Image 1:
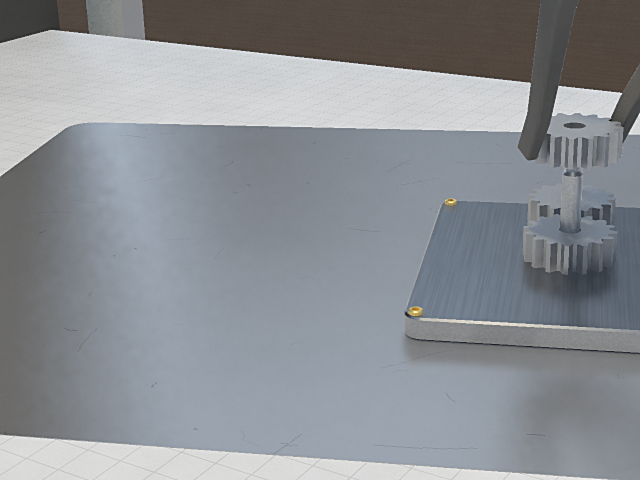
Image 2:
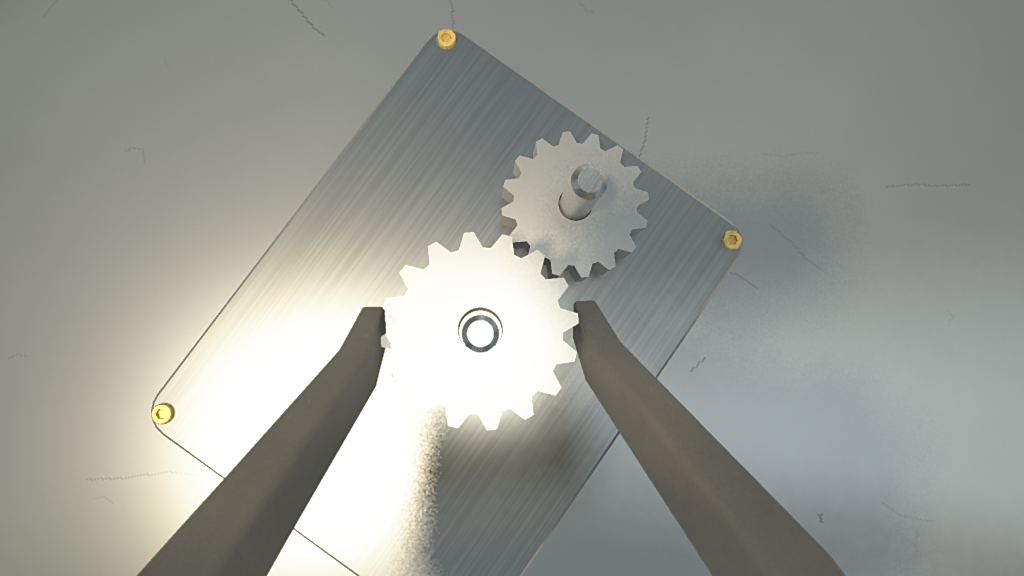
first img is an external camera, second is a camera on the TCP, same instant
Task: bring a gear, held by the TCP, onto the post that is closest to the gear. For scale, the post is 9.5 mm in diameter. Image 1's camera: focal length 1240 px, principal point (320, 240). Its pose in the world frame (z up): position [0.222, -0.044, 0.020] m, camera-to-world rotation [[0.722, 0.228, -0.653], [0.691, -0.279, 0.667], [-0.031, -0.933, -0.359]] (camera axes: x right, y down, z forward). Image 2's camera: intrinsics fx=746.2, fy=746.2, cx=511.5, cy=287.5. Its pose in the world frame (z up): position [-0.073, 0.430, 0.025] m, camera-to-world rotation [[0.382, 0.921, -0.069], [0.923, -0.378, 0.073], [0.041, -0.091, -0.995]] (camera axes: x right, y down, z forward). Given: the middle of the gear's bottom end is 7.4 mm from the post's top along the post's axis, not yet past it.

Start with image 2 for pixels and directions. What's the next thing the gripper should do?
It's lined up and straight, so slide it straight on.
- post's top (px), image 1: (572, 170)
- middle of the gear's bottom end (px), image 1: (573, 155)
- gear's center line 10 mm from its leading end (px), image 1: (574, 134)
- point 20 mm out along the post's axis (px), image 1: (574, 129)
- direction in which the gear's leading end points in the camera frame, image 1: [0.03, 0.93, 0.36]
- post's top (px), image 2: (480, 333)
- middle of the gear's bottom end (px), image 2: (480, 331)
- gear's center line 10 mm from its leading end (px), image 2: (480, 330)
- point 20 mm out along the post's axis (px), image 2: (480, 330)
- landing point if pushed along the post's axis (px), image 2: (480, 332)
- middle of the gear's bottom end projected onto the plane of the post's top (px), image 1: (572, 170)

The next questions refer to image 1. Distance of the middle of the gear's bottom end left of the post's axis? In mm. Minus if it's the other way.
0
